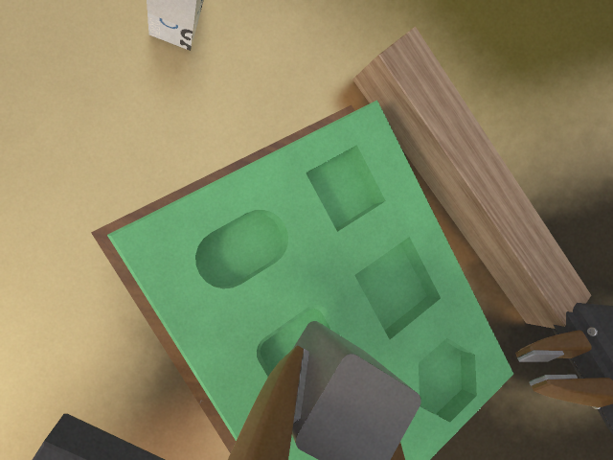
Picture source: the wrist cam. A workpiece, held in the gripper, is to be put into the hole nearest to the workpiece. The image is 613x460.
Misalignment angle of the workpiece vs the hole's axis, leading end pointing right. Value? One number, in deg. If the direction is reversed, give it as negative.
6
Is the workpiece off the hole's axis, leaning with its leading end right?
yes
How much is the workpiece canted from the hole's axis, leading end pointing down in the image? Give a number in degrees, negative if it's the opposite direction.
-5
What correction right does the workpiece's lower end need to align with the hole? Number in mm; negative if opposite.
2
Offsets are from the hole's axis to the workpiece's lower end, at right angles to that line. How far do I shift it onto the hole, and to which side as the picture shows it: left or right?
2 mm to the right
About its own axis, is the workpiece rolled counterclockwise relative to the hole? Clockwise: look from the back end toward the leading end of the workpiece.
yes
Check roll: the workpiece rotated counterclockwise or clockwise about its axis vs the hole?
counterclockwise
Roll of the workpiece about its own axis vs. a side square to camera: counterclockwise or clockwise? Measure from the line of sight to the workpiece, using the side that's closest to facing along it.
counterclockwise
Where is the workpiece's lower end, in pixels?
[321, 370]
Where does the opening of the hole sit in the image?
[307, 357]
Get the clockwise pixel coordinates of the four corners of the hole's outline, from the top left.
[257, 348], [318, 305], [352, 365], [294, 412]
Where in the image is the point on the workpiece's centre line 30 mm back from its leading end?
[353, 409]
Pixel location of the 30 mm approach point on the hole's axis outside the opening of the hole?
[338, 379]
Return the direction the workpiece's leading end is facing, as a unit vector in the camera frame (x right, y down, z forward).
[-0.26, -0.01, 0.97]
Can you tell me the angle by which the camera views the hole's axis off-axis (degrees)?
26 deg
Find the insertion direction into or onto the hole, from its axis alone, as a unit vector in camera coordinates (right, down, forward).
[-0.36, 0.07, 0.93]
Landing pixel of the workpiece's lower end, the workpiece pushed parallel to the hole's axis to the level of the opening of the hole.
[302, 356]
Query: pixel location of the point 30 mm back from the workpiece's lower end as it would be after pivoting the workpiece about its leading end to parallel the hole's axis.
[363, 399]
